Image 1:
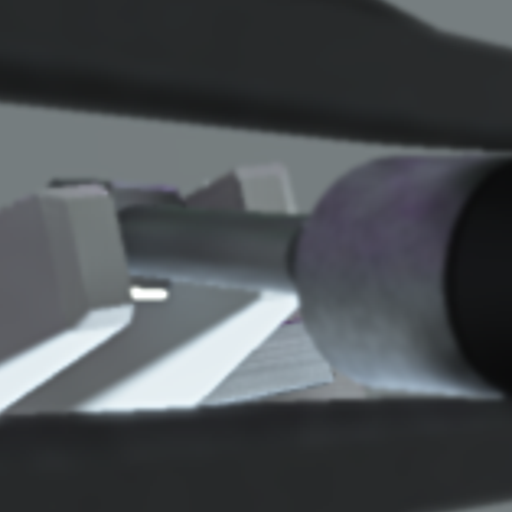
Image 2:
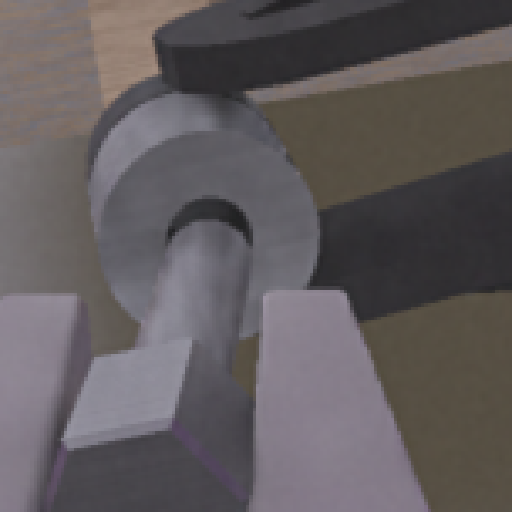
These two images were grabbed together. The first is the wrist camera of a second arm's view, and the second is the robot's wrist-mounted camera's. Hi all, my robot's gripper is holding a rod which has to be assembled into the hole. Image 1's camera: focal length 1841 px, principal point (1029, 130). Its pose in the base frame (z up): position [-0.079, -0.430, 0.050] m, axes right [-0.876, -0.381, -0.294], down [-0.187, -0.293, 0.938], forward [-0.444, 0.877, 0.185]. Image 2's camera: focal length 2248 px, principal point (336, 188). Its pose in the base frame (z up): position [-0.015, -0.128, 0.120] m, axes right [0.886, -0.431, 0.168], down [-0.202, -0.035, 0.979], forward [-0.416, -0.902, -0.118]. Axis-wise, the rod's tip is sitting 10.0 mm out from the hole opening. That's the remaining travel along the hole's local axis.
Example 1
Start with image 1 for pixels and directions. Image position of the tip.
(326, 257)

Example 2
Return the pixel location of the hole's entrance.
(397, 271)

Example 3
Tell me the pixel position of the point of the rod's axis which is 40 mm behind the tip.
(127, 238)

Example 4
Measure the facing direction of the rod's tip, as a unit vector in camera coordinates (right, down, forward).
[0.73, 0.00, -0.68]

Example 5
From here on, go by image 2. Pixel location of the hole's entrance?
(209, 238)

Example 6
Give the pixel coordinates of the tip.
(208, 262)

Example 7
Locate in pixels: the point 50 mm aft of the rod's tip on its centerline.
(144, 505)

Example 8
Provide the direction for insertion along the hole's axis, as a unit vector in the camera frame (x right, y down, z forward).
[-0.15, -0.23, 0.96]

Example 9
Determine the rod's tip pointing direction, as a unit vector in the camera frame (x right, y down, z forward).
[0.02, -0.24, 0.97]

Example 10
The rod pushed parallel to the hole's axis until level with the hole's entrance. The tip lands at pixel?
(197, 229)

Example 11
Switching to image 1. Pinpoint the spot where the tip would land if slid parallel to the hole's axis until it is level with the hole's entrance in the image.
(406, 259)

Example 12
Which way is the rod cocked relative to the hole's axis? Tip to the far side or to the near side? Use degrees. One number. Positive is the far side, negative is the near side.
-9

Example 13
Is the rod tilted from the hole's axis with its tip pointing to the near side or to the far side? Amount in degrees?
near side, 9°

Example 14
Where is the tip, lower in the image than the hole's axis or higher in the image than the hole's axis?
higher

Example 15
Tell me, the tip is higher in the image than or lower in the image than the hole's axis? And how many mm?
higher, 1.0 mm

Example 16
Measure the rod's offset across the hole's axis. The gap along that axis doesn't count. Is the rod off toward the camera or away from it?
away

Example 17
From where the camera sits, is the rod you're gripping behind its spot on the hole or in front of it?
Behind

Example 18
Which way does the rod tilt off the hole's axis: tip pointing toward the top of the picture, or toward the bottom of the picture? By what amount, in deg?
down, 2°
